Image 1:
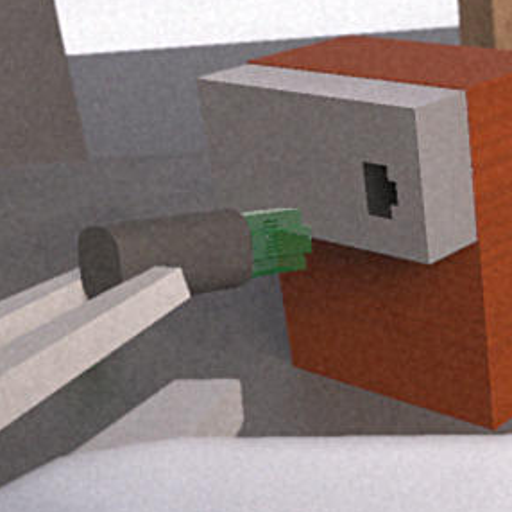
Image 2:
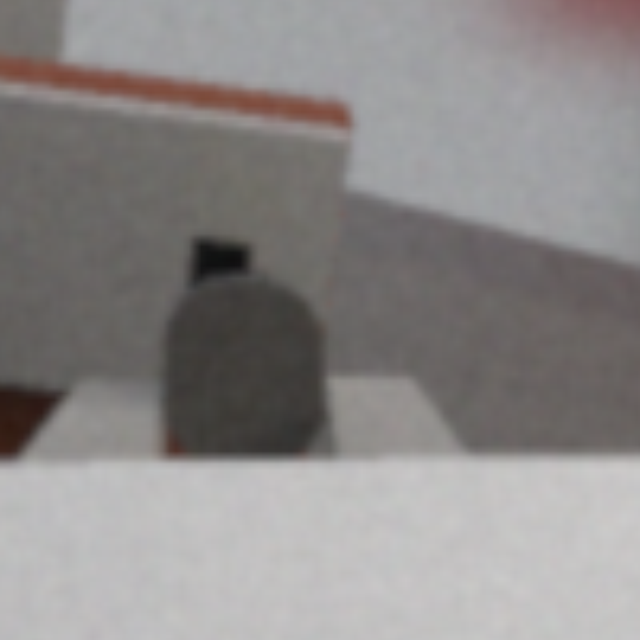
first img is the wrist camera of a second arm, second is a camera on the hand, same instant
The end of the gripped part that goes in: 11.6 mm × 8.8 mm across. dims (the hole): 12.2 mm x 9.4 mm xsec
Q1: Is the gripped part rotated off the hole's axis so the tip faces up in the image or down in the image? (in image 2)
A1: down
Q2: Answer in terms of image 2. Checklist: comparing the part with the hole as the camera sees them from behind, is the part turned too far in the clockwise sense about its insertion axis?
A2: No
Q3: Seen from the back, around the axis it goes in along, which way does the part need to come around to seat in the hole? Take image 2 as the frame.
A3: Clockwise
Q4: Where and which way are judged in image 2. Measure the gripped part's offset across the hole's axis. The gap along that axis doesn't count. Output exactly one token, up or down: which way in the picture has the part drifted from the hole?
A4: down
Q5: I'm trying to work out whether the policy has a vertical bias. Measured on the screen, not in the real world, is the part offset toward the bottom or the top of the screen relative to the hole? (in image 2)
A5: Bottom
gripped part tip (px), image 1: (292, 238)
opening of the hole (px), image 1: (377, 190)
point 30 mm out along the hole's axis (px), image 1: (274, 232)
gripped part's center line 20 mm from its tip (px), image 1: (210, 250)
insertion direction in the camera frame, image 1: [0.57, -0.35, 0.74]
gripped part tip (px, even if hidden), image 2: (250, 356)
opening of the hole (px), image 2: (216, 290)
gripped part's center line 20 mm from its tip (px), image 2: (248, 364)
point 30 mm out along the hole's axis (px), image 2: (199, 347)
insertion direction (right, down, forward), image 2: [0.03, -0.19, 0.98]
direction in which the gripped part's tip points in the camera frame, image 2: [0.00, 0.01, 1.00]
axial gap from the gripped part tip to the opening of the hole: 30 mm
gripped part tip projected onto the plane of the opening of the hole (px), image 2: (259, 298)
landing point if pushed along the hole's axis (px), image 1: (395, 194)
